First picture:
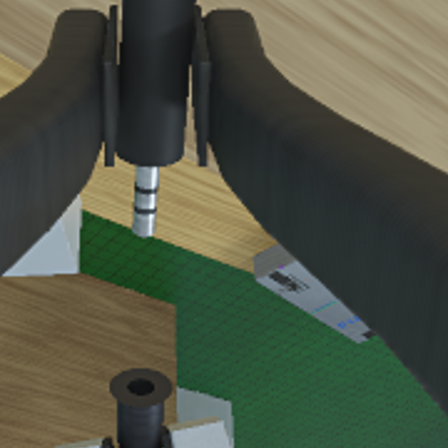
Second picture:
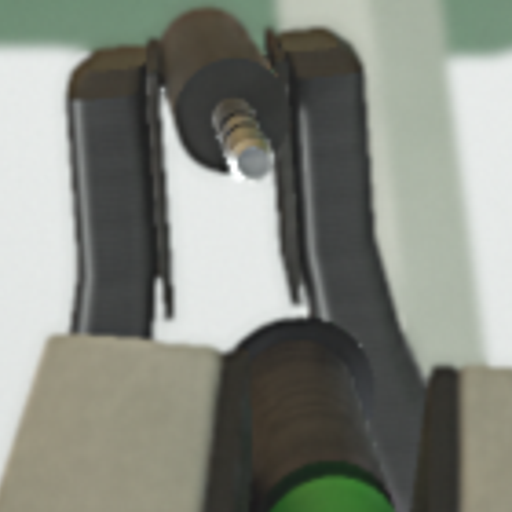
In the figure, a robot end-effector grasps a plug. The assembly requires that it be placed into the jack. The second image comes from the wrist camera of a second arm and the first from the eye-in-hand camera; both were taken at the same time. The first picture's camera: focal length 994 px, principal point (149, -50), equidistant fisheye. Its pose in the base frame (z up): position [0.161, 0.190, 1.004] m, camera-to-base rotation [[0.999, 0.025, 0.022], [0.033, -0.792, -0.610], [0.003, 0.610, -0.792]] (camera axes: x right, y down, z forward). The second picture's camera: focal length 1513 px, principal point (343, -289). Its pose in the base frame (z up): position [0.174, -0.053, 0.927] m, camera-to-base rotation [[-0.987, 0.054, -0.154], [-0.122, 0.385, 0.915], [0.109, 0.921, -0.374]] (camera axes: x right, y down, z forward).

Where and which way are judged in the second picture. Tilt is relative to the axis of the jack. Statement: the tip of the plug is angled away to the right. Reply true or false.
true
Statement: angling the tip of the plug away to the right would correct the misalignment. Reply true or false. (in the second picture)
false
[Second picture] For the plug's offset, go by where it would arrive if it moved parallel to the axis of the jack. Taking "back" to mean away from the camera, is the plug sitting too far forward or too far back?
too far forward
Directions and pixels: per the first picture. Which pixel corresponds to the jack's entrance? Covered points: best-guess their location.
(140, 387)
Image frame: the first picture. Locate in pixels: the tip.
(143, 232)
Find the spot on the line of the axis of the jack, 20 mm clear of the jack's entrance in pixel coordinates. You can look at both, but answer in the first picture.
(142, 284)
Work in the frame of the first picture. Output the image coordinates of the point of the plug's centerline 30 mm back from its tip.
(156, 49)
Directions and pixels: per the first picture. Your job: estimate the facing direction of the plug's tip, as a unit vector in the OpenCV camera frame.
[-0.06, 0.96, 0.26]
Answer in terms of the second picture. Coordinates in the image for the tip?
(252, 162)
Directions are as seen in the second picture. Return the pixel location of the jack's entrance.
(294, 397)
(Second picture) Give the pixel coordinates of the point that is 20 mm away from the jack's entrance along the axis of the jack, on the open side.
(265, 273)
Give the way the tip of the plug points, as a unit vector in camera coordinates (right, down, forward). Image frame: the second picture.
[0.18, -0.01, -0.98]
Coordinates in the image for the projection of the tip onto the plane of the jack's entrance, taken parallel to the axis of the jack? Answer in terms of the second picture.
(285, 288)
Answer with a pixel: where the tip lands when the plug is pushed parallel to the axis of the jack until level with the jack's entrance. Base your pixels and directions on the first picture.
(141, 361)
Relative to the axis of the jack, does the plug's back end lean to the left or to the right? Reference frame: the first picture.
right
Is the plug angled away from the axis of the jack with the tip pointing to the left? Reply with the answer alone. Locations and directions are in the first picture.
yes
